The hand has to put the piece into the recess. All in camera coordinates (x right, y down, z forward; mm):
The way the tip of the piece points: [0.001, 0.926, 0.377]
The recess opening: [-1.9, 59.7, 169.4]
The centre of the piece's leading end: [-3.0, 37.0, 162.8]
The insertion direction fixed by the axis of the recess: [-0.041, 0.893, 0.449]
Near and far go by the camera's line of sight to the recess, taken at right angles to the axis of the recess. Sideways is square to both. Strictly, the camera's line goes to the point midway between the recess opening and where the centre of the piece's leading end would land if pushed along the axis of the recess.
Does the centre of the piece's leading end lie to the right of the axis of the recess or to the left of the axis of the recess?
left
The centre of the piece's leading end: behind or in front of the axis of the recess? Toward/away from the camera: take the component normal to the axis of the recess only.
behind
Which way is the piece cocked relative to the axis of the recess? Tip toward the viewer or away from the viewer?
toward
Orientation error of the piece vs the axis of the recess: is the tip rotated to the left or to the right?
right
